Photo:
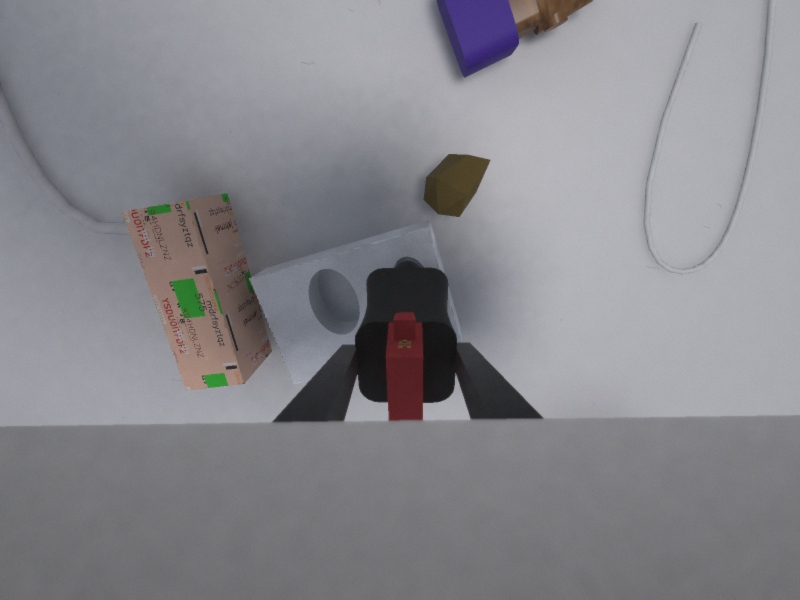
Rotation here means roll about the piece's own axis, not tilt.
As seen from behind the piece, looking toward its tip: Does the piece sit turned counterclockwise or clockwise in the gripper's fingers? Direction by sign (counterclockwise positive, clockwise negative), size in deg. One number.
0.0
